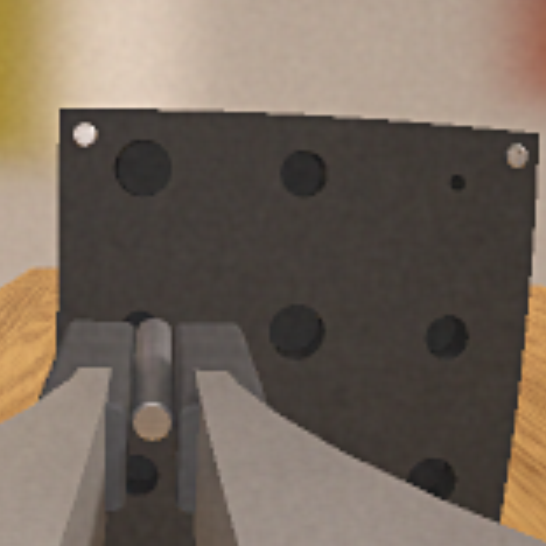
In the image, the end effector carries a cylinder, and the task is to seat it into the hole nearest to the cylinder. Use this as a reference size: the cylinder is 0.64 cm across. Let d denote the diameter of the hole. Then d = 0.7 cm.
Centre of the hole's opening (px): (139, 326)
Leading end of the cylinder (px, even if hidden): (154, 333)
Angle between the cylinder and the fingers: 6°
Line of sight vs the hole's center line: 11°
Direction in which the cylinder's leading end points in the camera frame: [0.02, -0.39, 0.92]
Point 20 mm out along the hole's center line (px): (132, 345)
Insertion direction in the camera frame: [0.06, -0.20, 0.98]

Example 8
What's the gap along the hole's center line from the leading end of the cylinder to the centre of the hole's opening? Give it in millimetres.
Unclear when looking along the axis: about 7 to 26 mm. A side view would settle it.
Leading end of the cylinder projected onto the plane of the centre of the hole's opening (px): (158, 318)
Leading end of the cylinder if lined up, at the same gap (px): (133, 343)

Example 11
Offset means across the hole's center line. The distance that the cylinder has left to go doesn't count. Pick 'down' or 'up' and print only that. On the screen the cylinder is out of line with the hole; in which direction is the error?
up

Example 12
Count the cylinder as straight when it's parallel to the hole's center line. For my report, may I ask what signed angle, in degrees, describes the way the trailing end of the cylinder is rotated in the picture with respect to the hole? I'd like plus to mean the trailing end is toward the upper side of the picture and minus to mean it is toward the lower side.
-11°

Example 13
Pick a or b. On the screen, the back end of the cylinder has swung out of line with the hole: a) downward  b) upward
a

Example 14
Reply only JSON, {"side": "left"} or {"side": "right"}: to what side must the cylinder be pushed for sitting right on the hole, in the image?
{"side": "left"}

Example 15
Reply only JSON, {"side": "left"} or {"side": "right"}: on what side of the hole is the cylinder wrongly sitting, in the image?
{"side": "right"}
